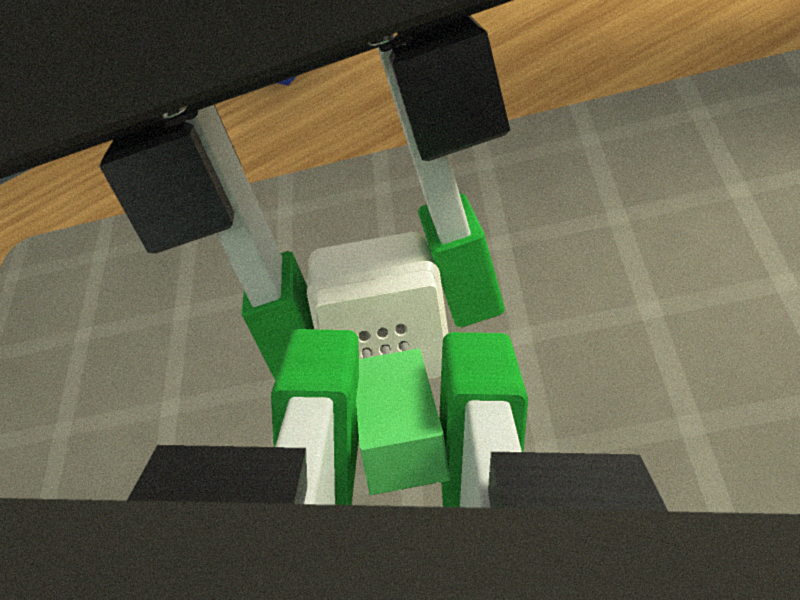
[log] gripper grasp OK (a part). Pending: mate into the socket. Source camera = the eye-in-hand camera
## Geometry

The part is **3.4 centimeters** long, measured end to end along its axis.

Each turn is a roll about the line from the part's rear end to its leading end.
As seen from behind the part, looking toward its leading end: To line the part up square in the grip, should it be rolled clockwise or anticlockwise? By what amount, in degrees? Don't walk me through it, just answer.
Clockwise, 10°
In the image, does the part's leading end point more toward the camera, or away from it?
Away
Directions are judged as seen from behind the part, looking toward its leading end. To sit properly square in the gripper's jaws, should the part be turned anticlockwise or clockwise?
Clockwise
